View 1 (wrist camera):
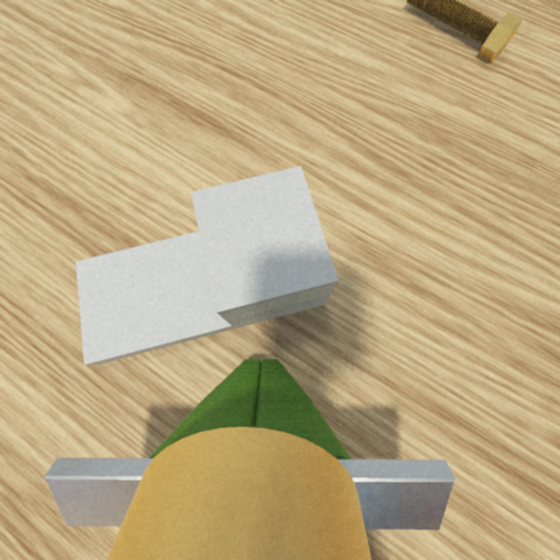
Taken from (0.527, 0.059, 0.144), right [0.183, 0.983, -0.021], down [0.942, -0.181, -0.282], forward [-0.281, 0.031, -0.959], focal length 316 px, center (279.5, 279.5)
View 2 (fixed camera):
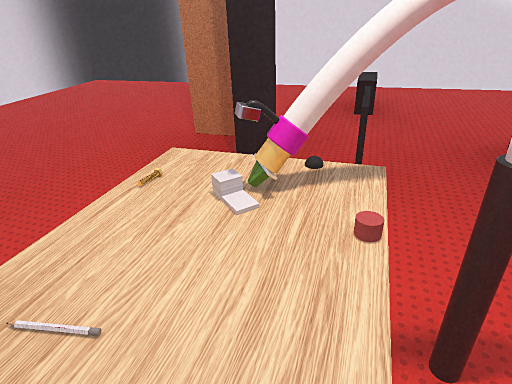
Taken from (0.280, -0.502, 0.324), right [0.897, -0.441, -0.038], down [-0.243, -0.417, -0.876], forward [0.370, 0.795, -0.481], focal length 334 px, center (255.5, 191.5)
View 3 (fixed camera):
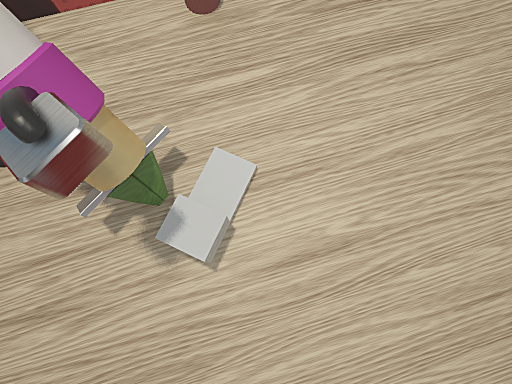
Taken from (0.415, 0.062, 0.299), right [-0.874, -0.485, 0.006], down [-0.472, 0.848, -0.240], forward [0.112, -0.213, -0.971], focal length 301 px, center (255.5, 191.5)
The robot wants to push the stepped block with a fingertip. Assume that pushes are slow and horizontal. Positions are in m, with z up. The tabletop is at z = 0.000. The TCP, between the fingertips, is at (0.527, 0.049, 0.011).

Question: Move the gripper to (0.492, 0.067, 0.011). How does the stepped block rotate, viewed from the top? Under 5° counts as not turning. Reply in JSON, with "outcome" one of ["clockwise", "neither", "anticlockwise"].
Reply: {"outcome": "anticlockwise"}
